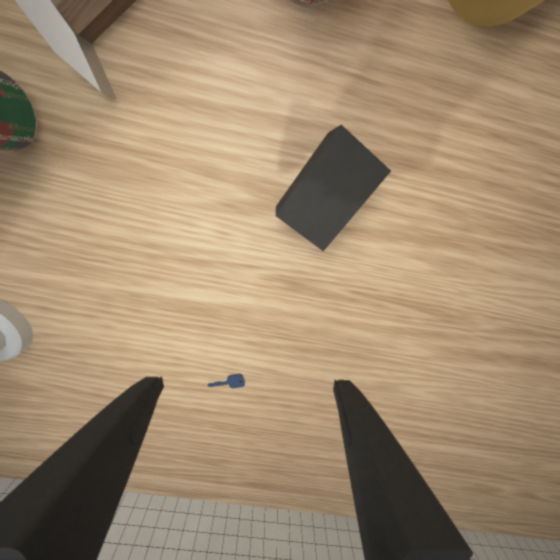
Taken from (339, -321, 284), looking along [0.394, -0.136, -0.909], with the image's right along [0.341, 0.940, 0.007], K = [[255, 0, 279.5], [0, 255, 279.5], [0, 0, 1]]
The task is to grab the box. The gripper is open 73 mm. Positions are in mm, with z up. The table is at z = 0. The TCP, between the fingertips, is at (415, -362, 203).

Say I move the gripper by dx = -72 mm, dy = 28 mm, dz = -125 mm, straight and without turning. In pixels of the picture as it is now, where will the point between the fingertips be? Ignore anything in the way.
(263, 176)

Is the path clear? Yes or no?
Yes

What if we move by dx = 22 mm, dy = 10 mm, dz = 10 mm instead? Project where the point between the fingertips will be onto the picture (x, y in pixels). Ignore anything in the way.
(289, 431)

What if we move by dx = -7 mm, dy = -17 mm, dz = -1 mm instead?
(206, 379)

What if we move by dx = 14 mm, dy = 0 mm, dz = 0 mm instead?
(260, 404)

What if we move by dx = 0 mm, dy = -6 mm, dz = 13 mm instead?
(232, 412)
